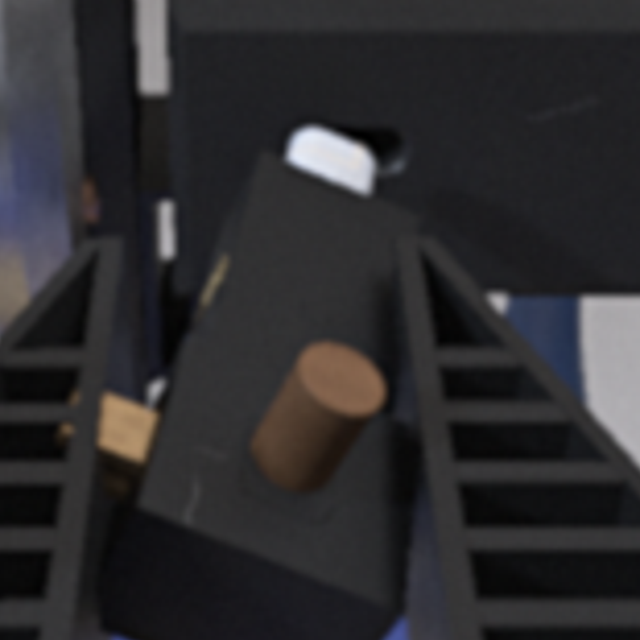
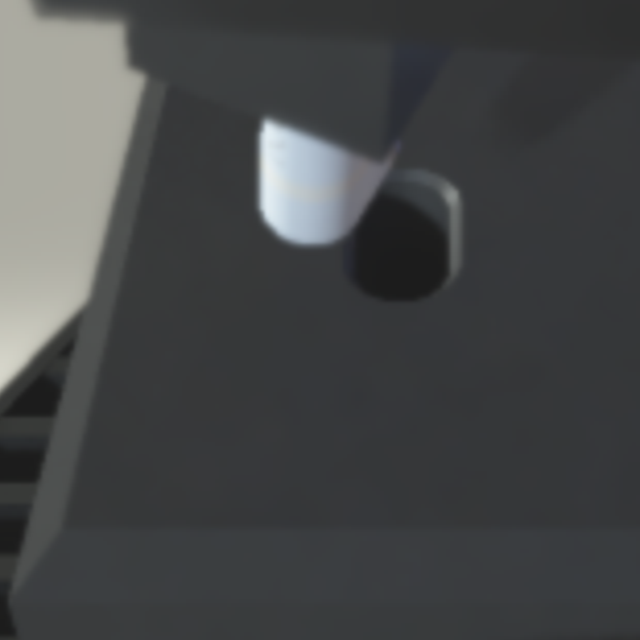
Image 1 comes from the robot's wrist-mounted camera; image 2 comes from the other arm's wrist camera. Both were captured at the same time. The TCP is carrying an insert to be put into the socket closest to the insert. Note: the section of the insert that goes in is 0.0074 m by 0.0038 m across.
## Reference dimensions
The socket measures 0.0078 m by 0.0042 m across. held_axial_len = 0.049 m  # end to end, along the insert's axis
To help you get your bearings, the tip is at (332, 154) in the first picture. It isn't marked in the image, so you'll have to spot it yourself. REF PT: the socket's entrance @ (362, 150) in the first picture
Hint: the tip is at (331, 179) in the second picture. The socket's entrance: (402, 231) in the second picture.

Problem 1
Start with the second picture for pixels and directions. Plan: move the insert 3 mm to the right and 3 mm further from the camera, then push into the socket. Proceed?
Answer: No. Swing the insert's rear end 4.4 degrees to the left and 8.9 degrees further from the camera, pivoting on its tip. Twist it 22.6 degrees anticlockwise, as seen from its rear end. Then make that move, and slide it straight in.
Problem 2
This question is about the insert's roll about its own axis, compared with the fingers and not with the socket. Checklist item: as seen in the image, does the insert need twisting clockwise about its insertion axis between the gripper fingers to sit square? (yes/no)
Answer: No
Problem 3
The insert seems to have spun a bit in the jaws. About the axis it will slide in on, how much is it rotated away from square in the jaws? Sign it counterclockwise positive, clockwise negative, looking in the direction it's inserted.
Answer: -22.2°
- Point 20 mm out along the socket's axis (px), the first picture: (375, 276)
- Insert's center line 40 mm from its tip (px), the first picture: (259, 501)
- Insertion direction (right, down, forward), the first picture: [0.02, -0.49, 0.87]
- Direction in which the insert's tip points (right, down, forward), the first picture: [0.17, -0.56, 0.81]
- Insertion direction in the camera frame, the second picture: [0.00, 0.80, 0.60]
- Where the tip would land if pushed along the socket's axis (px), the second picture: (337, 278)
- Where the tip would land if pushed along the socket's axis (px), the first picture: (330, 124)
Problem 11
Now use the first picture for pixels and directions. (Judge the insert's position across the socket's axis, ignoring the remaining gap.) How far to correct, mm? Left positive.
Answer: -3 mm
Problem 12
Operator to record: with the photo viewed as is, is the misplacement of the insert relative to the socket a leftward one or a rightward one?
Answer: Leftward
